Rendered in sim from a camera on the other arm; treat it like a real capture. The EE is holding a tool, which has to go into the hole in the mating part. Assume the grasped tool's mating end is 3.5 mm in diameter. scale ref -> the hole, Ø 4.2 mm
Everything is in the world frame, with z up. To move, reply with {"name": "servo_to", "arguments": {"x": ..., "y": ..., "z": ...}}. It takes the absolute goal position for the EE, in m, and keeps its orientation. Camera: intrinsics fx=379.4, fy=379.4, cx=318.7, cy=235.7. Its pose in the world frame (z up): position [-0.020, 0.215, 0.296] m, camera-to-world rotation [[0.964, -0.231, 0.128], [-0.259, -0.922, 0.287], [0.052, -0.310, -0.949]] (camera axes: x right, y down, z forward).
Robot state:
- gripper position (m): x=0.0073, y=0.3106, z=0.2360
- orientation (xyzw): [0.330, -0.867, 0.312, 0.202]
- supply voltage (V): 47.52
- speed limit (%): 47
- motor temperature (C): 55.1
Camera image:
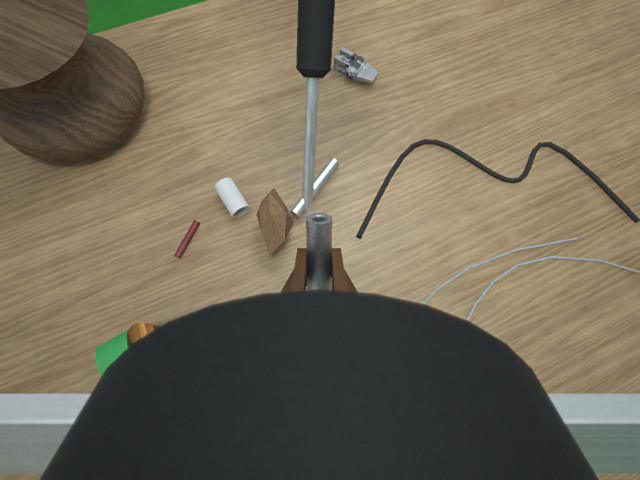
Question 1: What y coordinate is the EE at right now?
0.3106

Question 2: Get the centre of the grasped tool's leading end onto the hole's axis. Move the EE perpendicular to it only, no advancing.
{"name": "servo_to", "arguments": {"x": 0.0102, "y": 0.3078, "z": 0.2380}}

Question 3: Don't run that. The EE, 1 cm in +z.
{"name": "servo_to", "arguments": {"x": 0.0073, "y": 0.3106, "z": 0.2460}}

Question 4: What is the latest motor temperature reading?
55.1 C
